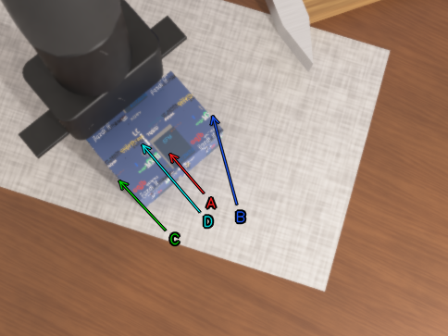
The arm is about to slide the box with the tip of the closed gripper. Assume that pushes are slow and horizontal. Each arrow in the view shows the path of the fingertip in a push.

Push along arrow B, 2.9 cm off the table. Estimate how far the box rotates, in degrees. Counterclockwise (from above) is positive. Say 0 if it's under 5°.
29

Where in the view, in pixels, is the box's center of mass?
(156, 142)

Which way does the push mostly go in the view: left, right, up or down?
up

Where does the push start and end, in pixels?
From (236, 204) to (212, 116)
